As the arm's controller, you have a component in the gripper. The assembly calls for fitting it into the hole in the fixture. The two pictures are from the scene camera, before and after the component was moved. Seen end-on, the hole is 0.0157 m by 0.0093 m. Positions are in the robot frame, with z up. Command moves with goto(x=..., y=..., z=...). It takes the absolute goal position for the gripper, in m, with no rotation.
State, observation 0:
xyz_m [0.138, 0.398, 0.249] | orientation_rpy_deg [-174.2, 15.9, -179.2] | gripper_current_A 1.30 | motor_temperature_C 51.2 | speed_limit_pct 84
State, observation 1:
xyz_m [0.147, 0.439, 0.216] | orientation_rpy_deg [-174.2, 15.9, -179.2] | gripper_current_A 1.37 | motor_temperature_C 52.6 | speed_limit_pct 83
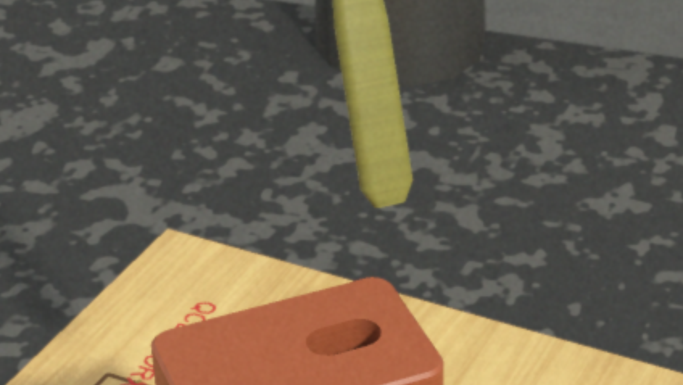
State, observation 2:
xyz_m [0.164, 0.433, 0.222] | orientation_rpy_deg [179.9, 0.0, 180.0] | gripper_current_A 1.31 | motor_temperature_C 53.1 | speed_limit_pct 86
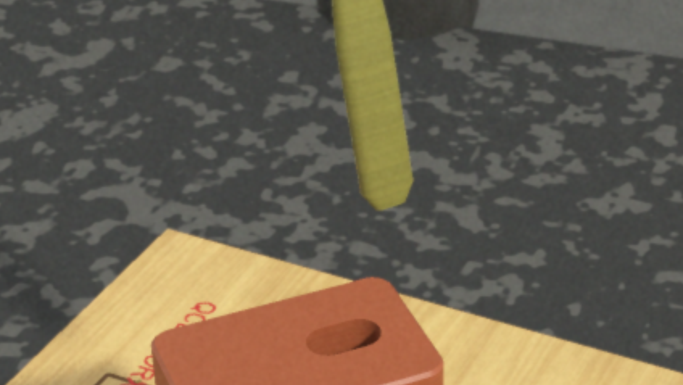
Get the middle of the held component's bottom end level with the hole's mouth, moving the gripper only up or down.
goto(x=0.164, y=0.433, z=0.193)
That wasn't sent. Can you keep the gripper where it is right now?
goto(x=0.164, y=0.433, z=0.222)
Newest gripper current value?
1.31 A
